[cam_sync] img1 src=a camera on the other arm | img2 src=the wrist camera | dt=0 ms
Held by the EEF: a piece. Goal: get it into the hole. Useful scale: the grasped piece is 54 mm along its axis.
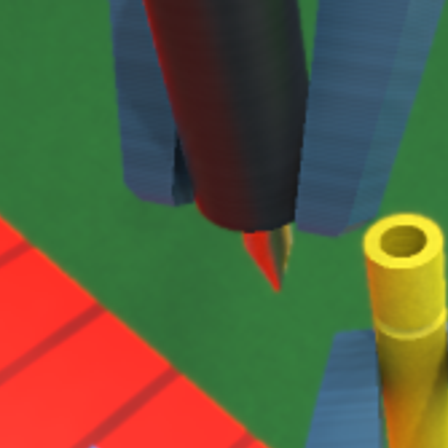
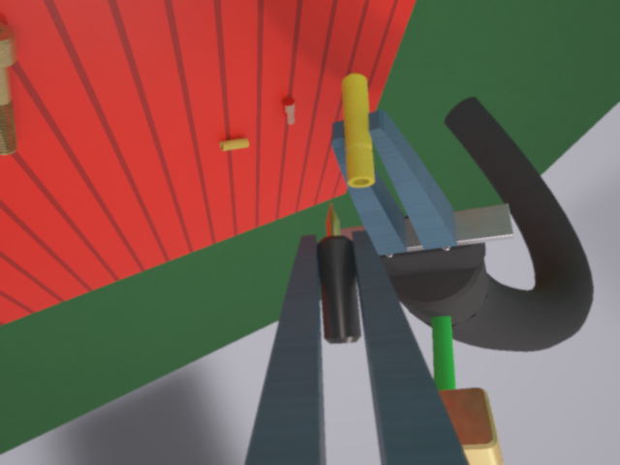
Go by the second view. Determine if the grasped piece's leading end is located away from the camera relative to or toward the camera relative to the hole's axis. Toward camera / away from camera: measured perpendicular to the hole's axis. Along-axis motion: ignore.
Away
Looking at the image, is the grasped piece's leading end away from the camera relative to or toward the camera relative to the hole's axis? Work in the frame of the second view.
Away
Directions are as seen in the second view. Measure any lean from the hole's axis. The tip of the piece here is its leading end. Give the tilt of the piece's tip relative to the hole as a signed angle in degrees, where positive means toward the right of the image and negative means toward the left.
-2°
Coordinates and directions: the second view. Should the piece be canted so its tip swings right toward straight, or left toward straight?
Right
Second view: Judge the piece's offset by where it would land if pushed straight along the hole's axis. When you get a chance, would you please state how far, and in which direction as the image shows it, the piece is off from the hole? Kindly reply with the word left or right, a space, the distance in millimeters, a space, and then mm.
left 12 mm
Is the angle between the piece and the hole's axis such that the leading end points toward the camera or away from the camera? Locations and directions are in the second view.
Toward
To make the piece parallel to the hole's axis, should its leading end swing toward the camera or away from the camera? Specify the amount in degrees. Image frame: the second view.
Away, 2°
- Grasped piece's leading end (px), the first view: (277, 288)
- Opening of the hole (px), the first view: (403, 241)
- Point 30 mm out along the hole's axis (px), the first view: (385, 33)
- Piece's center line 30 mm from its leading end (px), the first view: (238, 85)
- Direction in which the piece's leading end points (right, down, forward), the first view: [0.07, 0.62, 0.78]
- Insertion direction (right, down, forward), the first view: [0.10, 0.66, 0.75]
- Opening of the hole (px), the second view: (361, 182)
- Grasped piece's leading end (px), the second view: (331, 202)
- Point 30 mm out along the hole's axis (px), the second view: (366, 262)
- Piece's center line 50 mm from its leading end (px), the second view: (342, 331)
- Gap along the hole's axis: 2 mm
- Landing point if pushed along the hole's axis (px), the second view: (331, 197)
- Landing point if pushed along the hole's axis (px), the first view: (280, 302)
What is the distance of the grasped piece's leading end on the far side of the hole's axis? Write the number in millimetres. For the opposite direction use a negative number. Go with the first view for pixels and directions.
-8
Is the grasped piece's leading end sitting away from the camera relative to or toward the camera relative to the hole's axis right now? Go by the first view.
Toward
